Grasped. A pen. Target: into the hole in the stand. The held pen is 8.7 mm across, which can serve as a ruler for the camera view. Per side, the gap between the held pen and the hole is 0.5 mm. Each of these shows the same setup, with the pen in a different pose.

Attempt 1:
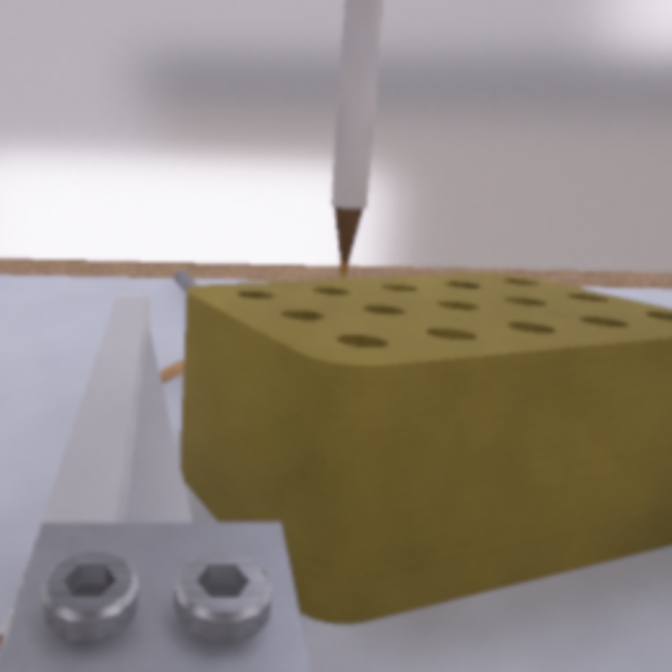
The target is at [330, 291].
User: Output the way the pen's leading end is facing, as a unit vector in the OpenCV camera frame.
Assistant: [-0.03, 0.98, 0.18]

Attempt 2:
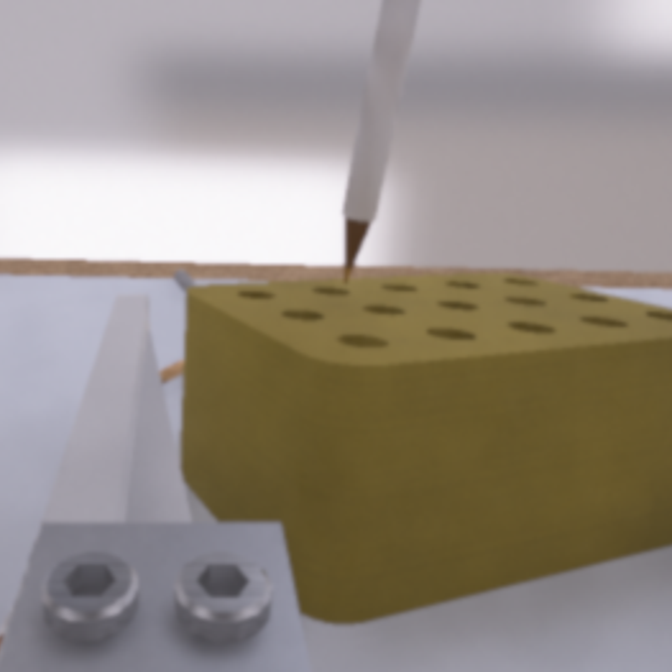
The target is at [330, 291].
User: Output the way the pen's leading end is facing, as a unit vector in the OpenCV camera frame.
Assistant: [-0.13, 0.96, 0.26]

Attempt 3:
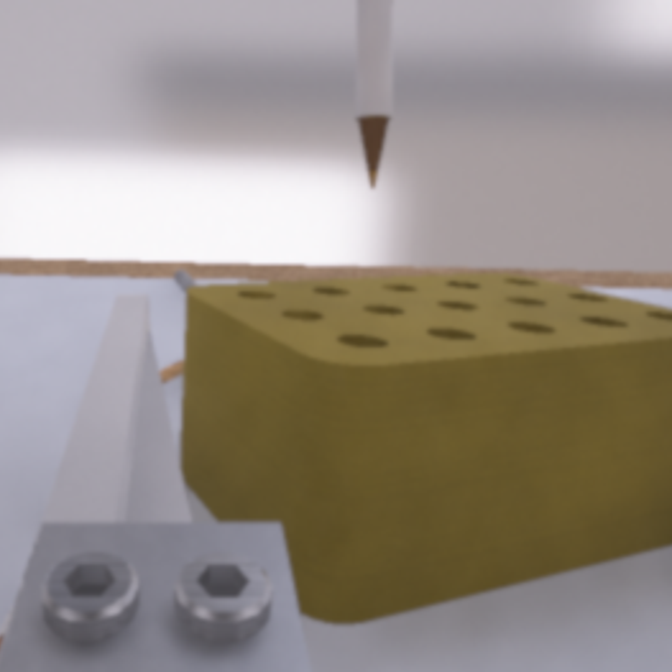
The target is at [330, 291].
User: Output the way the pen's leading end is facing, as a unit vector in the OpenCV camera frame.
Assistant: [-0.02, 1.00, -0.02]

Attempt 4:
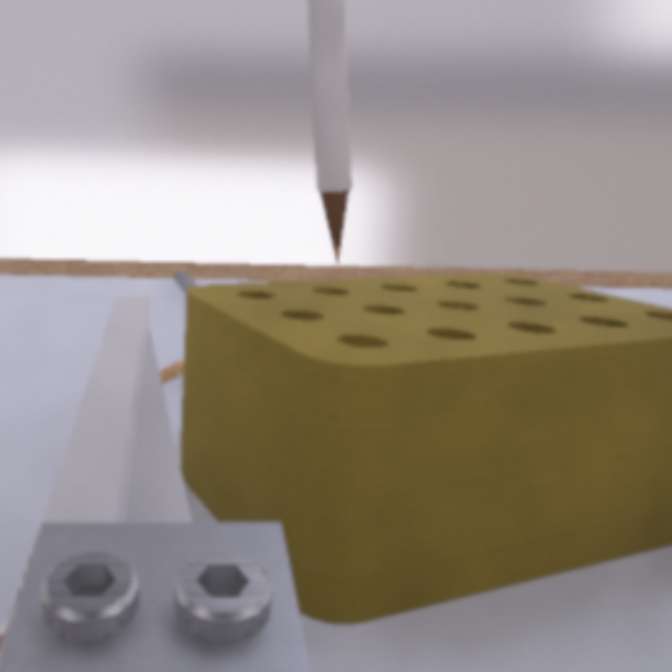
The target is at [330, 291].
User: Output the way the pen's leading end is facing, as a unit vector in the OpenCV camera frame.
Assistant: [0.06, 1.00, 0.07]

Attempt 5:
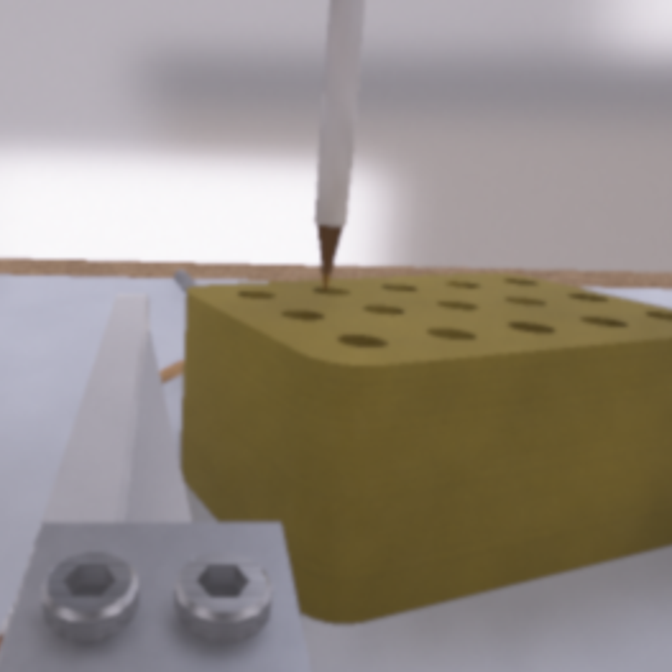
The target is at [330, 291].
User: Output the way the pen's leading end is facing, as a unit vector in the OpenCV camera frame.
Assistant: [-0.04, 0.99, 0.17]

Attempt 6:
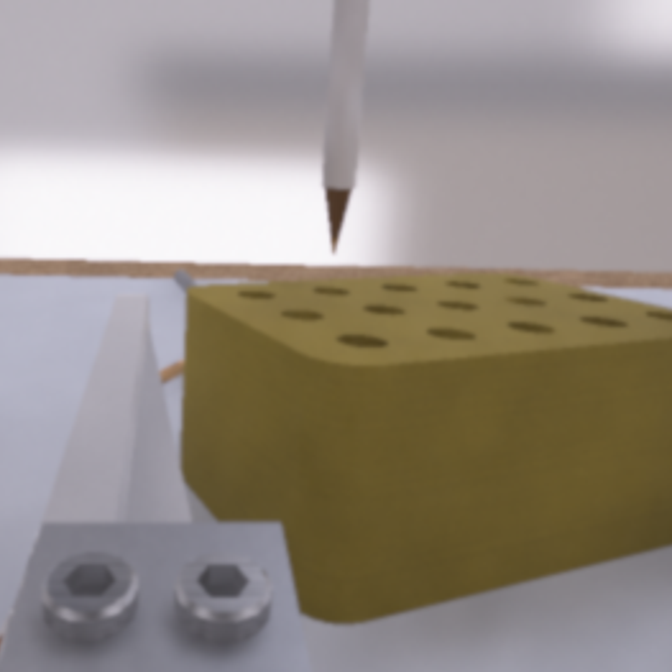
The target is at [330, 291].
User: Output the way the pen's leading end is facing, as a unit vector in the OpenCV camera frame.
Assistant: [-0.03, 0.99, 0.16]
